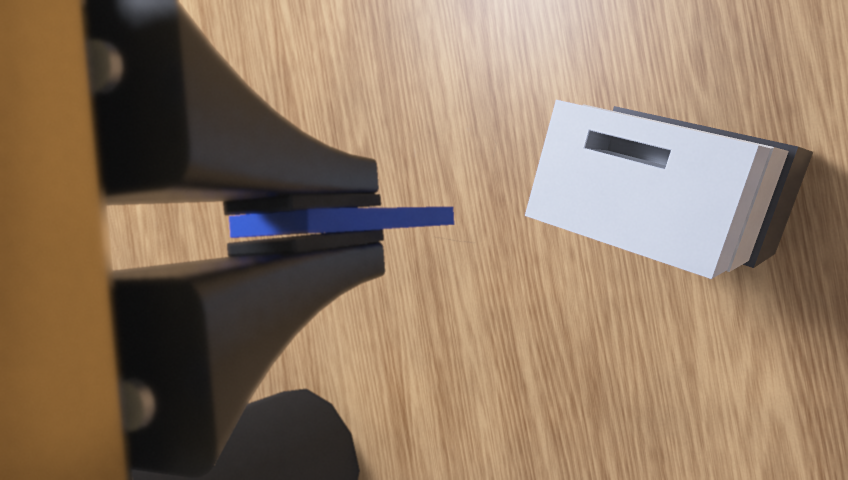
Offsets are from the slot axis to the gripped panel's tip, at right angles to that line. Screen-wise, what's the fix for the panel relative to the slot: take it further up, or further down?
Take it further up on the screen.
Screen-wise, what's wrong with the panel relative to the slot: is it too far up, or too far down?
It's too far down on the screen.
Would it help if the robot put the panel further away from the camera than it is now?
No
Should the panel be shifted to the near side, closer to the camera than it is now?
Yes
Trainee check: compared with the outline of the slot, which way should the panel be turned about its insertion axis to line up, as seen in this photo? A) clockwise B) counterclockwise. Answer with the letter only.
A
